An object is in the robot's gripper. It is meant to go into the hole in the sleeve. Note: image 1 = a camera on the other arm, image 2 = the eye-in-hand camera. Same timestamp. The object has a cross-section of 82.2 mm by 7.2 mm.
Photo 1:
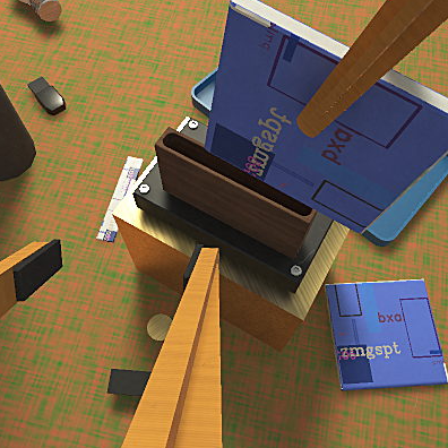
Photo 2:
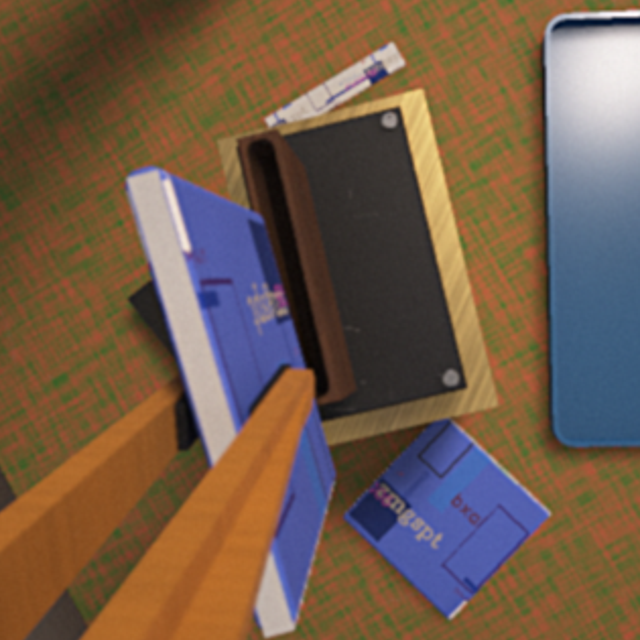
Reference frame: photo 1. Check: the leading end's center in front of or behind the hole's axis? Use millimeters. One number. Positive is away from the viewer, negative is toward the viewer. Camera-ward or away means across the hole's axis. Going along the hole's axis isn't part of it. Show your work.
Photo 1: leading end at x=283, y=185, hole at x=235, y=172
Photo 2: leading end at x=287, y=351, hole at x=287, y=268
Let g be the gap along the axis, d the offset away from photo 1's camera, and s the offset to the right in photo 1
s ≈ 23.5 mm
In photo 1 it looks -4.2 mm out along the axis: 0.52 g + 0.85 d - 0.08 s = -4.2
In photo 2 it looks 21.4 mm across the axis (down is positive): -0.88 d + 0.48 s = 21.4
Solving: g = 14.3 mm, d = -11.5 mm
So: -11.5
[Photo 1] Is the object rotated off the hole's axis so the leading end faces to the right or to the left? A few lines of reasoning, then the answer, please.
Leading end at x=283, y=185
30 mm back along its center line: x=302, y=150
If it were straight, that would be at x=293, y=148
The difference has a component of 8.9 px to the right
At about 2.51 px/mm, that's 8.9 / 2.51 = 3.5 mm
Its tail end leans asin(3.5 / 30) = 7° that way, so its leading end points to the left
So: Left
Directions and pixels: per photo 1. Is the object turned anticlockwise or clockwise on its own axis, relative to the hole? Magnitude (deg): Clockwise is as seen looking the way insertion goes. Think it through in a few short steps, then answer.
Across its leading end, its midline runs from x=207, y=144 to x=361, y=228
Matched to the hole, that would run from x=209, y=142 to x=360, y=230
So it's rolled about 2° anticlockwise
So: Anticlockwise, 2°
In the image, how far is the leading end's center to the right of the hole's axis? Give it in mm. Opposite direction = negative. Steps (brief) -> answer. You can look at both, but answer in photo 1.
Leading end at x=283, y=185, hole at x=235, y=172
Gap along the axis ≈ 14.4 mm
Pushed straight in, it lands at x=279, y=200
Its miss has a component of 47.9 px to the right
Scale that way ≈ 2.03 px/mm
Offset = 47.9 / 2.03 = 23.6 mm
So: 23.6
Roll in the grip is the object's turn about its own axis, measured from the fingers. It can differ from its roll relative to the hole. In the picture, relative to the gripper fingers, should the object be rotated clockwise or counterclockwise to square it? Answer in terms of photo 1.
It should be rotated clockwise.
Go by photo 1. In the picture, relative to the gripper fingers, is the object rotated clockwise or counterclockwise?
It's rotated counterclockwise.
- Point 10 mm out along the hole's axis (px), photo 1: x=236, y=161
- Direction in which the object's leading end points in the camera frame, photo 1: [-0.15, 0.40, 0.90]
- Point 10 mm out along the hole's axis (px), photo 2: x=280, y=264
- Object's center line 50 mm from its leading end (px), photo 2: x=252, y=378
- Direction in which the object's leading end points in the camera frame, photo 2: [-0.01, -0.09, 1.00]
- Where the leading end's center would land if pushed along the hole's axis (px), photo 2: x=297, y=350
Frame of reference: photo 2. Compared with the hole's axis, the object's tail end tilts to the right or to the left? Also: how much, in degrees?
Right, 3°
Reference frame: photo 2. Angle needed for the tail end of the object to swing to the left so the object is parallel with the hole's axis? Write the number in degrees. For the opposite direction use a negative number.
3
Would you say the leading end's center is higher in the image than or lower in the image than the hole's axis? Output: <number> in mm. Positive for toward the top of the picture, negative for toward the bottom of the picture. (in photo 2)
-26.0
